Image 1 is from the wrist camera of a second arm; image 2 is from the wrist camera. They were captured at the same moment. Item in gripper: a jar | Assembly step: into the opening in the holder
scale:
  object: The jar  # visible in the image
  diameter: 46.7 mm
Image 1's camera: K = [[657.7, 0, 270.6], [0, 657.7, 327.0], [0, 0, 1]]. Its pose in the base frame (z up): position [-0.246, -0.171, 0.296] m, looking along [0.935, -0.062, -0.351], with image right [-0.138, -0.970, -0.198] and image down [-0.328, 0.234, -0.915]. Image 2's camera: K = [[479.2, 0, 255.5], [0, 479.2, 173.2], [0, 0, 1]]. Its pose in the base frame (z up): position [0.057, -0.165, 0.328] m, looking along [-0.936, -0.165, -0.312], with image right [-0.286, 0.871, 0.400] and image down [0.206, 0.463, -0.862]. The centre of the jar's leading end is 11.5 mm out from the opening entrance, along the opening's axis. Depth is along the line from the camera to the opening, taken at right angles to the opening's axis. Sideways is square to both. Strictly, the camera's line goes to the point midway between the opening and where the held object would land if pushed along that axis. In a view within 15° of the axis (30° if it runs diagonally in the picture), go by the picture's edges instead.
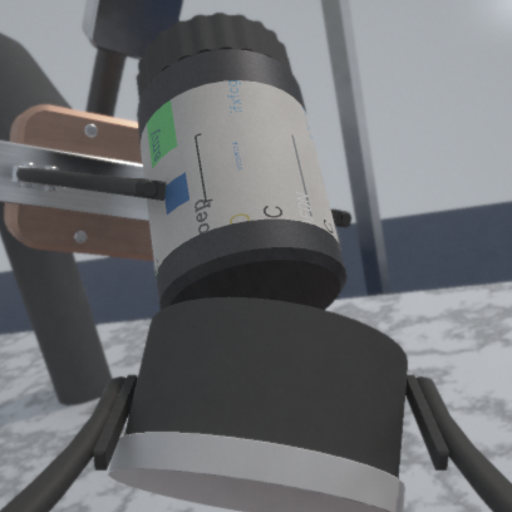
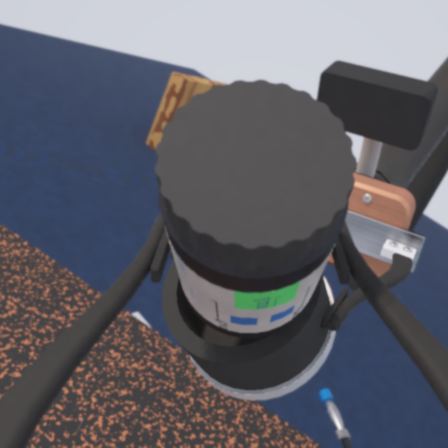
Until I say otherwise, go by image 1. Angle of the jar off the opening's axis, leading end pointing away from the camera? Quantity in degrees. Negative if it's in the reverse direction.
-3
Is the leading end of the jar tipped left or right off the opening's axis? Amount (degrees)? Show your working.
Leading end at (255, 303)
50 mm back along its center line: (226, 141)
If it were straight, that would be at (284, 137)
The difference has a component of 57.3 px left
At about 3.64 px/mm, that's 57.3 / 3.64 = 15.7 mm
Its back end leans asin(15.7 / 50) = 18° that way, so its leading end points right
Answer: right, 18 degrees
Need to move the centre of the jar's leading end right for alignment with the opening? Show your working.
Leading end at (255, 303), opening at (277, 351)
Gap along the axis ≈ 11.5 mm
Pushed straight in, it lands at (248, 347)
Its miss has a component of 29.5 px left
Scale that way ≈ 4.16 px/mm
Offset = 29.5 / 4.16 = 7.1 mm
Answer: yes
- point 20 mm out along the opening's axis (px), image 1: (289, 276)
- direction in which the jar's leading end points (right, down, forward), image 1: [0.17, 0.91, -0.38]
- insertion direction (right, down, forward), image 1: [-0.15, 0.92, -0.35]
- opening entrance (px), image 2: (239, 280)
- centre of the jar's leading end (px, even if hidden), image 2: (248, 271)
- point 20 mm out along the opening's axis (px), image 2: (224, 252)
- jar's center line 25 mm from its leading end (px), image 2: (250, 242)
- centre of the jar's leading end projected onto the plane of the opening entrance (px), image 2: (255, 286)
